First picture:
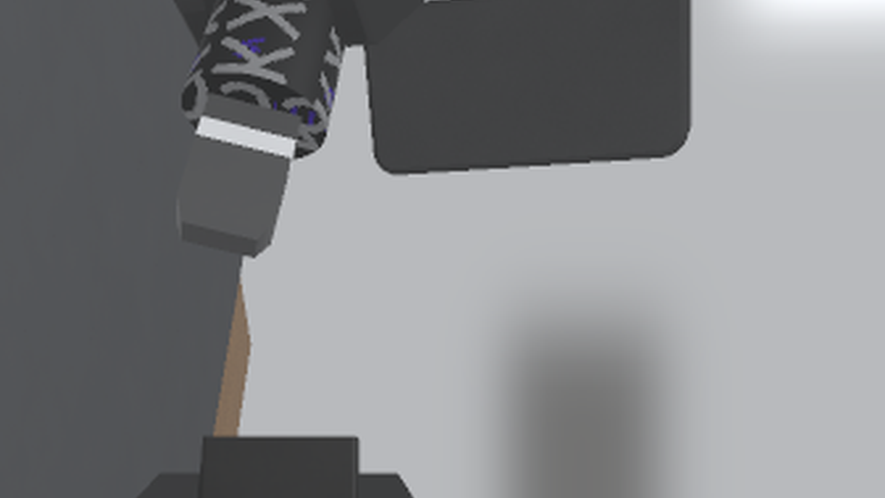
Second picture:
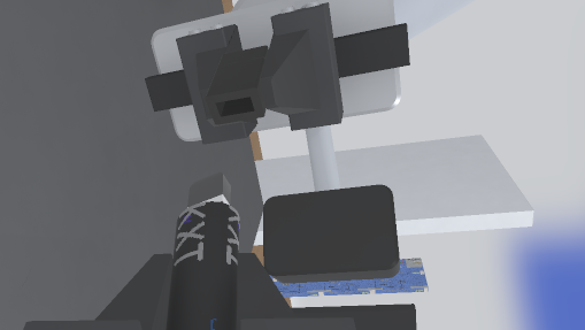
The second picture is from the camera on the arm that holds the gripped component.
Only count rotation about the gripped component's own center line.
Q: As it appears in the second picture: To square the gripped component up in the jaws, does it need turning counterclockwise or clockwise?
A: Clockwise
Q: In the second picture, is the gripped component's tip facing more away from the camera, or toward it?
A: Away
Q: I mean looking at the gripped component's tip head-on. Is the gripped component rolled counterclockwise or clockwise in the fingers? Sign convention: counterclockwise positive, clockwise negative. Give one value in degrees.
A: -26
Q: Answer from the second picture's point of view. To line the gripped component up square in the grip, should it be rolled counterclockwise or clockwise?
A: Clockwise
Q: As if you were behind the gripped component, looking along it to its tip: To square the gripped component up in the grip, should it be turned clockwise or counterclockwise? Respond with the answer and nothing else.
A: Clockwise
